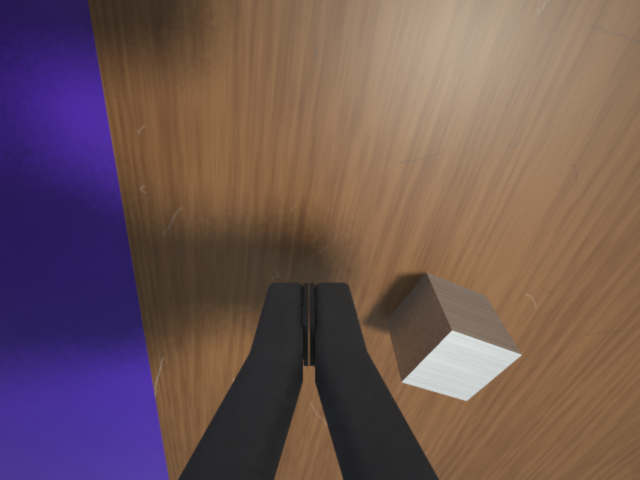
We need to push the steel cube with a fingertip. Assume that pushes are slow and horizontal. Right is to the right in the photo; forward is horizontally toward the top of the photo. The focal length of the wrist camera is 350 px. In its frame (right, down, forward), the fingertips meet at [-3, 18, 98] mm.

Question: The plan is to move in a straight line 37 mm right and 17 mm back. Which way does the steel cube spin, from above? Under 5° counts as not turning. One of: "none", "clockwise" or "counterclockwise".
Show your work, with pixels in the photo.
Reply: The push goes from [309, 303] to [429, 340].
In the photo, it goes mostly right.
The center of mass is at [446, 336]. Projected to the push's height, it's at [452, 351].
The push's line passes through the center of mass.
Pushing right, through the center of mass, slides it with almost no turn.
Answer: none
